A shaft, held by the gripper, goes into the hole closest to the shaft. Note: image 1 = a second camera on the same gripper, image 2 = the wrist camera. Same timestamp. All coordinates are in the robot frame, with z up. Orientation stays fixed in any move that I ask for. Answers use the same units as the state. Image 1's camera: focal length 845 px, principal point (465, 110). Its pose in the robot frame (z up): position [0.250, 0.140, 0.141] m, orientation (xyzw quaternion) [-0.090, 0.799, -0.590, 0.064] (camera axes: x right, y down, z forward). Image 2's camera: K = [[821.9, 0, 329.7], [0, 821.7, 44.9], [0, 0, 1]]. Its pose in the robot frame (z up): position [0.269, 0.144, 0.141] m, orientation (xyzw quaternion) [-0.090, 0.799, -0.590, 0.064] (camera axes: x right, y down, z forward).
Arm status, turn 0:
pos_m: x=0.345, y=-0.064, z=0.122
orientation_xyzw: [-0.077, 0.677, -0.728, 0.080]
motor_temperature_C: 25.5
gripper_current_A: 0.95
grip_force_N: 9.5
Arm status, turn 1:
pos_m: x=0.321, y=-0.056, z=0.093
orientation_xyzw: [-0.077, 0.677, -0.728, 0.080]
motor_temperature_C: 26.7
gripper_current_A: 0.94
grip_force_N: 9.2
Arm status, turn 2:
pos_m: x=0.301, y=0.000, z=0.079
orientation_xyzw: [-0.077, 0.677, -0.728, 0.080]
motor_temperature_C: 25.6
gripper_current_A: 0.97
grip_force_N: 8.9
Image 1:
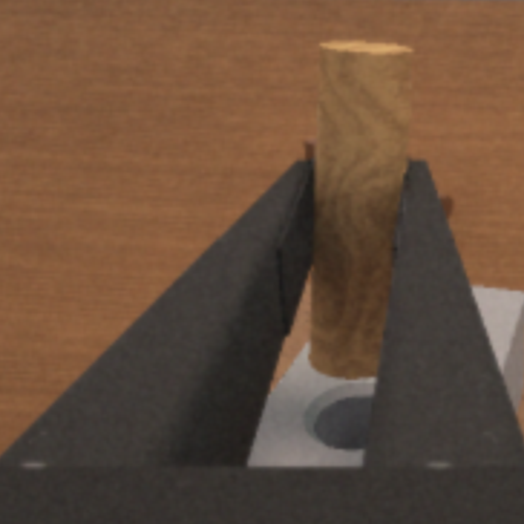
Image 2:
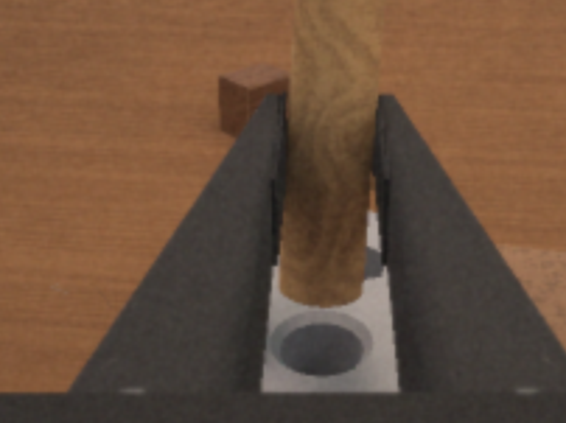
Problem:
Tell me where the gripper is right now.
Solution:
x=0.301, y=0.000, z=0.079
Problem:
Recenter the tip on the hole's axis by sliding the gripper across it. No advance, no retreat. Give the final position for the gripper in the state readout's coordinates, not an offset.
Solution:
x=0.301, y=-0.002, z=0.079
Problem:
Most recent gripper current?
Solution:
0.97 A
